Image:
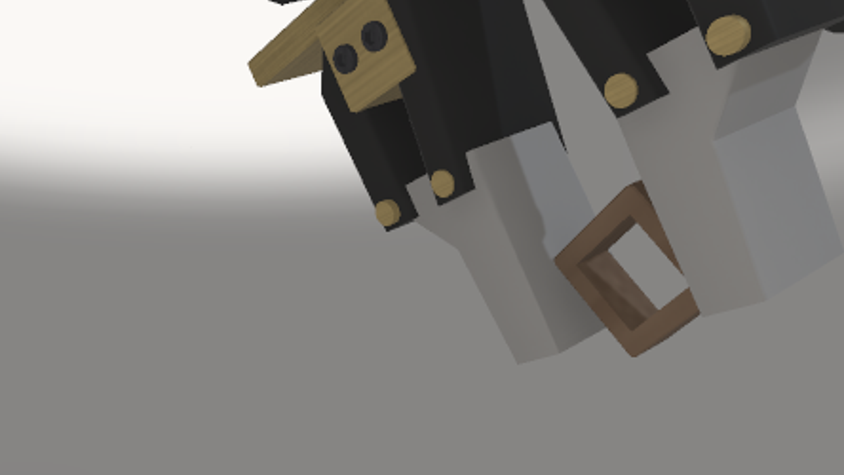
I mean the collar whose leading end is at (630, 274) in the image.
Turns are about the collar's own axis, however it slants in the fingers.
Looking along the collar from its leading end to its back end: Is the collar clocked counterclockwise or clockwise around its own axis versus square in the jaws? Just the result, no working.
counterclockwise

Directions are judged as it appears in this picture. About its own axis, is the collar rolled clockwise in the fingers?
no
